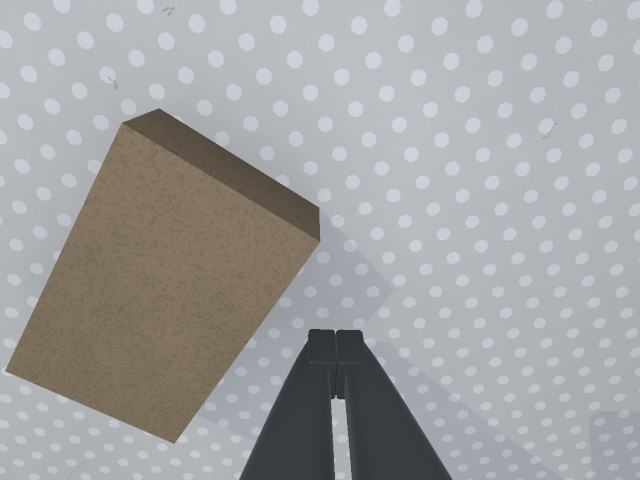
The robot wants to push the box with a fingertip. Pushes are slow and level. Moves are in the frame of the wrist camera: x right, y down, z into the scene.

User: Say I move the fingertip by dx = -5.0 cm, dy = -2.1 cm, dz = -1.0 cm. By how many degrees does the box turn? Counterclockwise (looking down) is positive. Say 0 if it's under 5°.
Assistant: 0

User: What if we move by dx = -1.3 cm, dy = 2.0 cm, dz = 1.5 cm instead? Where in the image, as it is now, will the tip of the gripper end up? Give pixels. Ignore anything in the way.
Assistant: (299, 389)

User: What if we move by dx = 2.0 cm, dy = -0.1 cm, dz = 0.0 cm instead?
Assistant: (393, 344)

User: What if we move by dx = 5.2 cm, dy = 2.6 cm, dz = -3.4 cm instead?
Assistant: (532, 473)

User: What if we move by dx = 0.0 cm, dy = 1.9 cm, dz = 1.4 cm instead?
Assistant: (333, 389)
